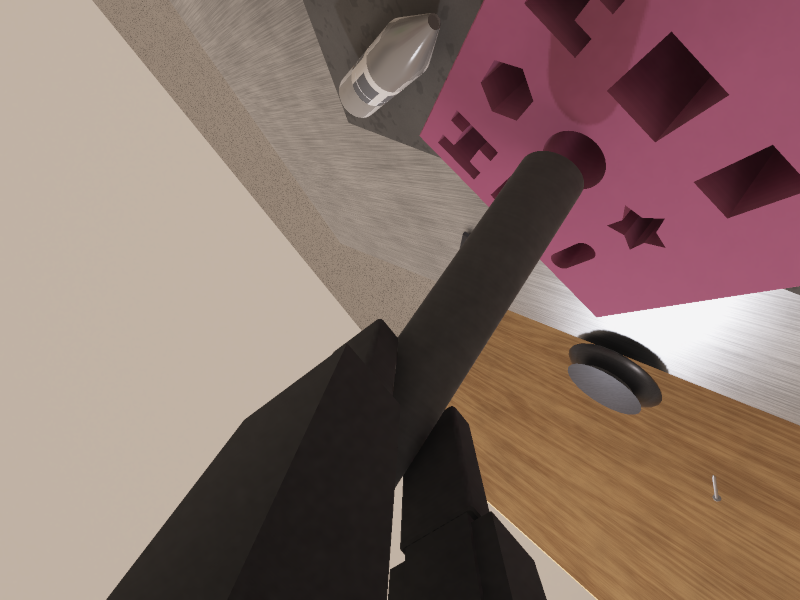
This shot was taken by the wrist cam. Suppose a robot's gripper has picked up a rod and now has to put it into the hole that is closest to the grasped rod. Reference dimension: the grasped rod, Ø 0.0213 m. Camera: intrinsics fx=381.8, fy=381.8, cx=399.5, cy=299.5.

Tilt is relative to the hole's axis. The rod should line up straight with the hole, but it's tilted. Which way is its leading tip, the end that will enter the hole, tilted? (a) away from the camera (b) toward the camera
b
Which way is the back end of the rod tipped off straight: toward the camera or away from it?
The back end is tipped away from the camera.
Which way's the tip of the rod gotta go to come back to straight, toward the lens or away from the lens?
Away
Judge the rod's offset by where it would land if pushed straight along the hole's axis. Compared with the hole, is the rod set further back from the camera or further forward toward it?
Further forward
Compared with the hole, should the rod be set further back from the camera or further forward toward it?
Further back
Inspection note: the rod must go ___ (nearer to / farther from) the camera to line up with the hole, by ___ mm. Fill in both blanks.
Farther from, 2.9 mm
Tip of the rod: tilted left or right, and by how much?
Left by 8°
